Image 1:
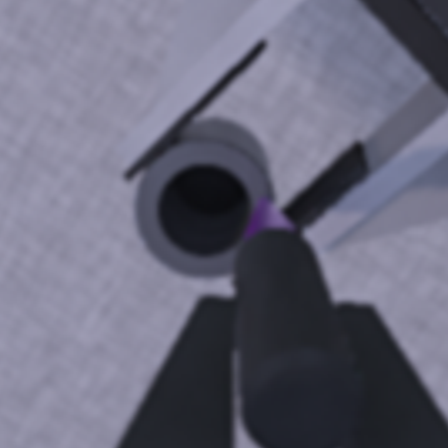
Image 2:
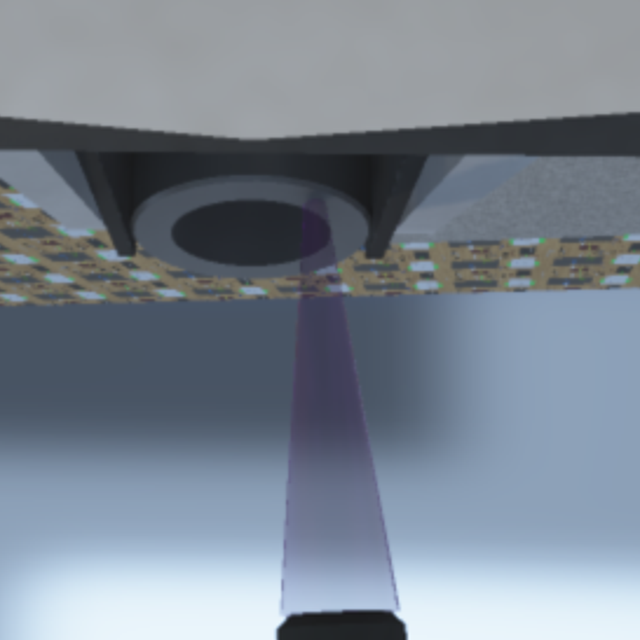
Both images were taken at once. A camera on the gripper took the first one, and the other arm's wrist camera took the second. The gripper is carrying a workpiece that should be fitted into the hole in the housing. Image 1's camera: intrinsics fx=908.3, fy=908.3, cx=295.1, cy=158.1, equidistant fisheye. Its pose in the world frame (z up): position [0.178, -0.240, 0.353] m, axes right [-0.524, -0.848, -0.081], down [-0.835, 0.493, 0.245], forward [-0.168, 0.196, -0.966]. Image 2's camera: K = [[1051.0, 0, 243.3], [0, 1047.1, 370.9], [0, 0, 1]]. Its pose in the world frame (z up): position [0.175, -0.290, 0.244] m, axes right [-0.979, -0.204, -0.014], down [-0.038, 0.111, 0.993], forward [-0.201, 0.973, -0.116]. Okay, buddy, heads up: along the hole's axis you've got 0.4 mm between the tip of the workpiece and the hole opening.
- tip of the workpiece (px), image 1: (263, 202)
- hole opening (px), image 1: (204, 210)
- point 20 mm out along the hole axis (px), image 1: (198, 238)
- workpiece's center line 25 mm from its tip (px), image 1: (271, 244)
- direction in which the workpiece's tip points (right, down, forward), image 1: [-0.08, -0.17, 0.98]
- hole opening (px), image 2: (251, 235)
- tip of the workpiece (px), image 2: (314, 203)
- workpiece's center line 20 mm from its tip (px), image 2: (328, 429)
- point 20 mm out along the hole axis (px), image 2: (250, 444)
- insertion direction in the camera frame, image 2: [0.01, -0.96, 0.29]
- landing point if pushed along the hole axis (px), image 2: (314, 199)
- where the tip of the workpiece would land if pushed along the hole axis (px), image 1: (263, 201)

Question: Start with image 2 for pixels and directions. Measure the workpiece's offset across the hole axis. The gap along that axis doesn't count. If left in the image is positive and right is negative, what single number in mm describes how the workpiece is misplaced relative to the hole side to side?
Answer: -5.7 mm

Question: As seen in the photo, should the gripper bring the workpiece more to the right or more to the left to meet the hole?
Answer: It should bring it more to the left.

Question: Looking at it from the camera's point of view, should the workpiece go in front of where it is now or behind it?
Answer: behind

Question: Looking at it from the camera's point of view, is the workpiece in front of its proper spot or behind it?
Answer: front

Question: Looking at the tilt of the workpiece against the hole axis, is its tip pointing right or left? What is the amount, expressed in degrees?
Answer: 2 degrees left

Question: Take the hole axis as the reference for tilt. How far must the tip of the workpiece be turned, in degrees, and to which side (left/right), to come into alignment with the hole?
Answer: 2 degrees, right
